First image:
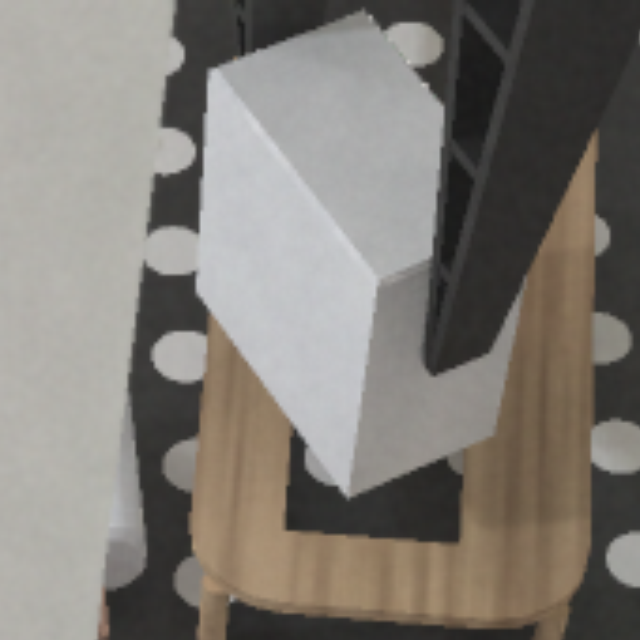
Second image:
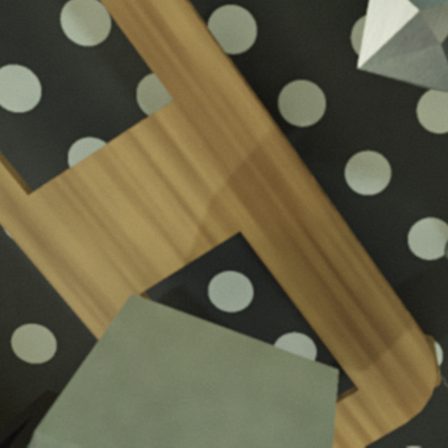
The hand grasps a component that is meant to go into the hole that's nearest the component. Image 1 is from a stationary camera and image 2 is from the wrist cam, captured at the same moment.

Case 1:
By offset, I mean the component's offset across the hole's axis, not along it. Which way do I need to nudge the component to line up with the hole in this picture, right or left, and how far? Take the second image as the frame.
Right, 6 mm

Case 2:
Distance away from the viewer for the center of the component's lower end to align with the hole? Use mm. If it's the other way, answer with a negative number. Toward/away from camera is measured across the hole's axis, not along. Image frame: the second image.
-6

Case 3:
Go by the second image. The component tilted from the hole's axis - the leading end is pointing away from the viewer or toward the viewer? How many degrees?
0°

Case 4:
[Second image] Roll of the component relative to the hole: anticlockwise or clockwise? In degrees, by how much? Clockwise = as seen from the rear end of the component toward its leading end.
Anticlockwise, 34°

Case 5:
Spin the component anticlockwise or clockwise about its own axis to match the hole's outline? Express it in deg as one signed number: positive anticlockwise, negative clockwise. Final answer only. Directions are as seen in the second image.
-34

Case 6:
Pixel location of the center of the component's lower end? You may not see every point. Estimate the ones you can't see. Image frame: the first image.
[342, 365]

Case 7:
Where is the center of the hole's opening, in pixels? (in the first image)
[379, 416]

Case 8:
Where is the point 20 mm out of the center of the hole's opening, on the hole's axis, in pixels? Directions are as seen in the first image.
[391, 339]

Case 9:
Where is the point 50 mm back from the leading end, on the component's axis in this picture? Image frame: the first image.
[370, 148]

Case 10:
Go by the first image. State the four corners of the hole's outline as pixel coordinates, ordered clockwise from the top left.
[301, 294], [471, 308], [461, 544], [283, 530]

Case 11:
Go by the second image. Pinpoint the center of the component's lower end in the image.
[216, 380]

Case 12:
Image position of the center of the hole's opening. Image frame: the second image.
[252, 343]

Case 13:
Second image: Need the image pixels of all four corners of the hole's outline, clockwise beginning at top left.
[139, 294], [240, 230], [359, 389], [262, 446]

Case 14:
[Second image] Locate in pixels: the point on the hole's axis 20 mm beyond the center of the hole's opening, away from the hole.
[238, 388]

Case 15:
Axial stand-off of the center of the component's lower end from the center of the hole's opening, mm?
11 mm

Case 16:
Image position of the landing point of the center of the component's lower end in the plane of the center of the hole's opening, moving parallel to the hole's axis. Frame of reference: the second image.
[225, 355]

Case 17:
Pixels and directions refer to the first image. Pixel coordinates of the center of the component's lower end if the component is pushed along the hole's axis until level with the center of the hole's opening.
[336, 409]

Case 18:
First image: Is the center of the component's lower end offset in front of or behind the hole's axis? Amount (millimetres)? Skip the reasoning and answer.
0 mm

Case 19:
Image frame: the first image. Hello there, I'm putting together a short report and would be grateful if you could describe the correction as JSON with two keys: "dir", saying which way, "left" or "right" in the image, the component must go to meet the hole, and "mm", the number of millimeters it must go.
{"dir": "right", "mm": 8}

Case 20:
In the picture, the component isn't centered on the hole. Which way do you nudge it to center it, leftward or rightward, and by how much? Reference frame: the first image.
Rightward, 8 mm
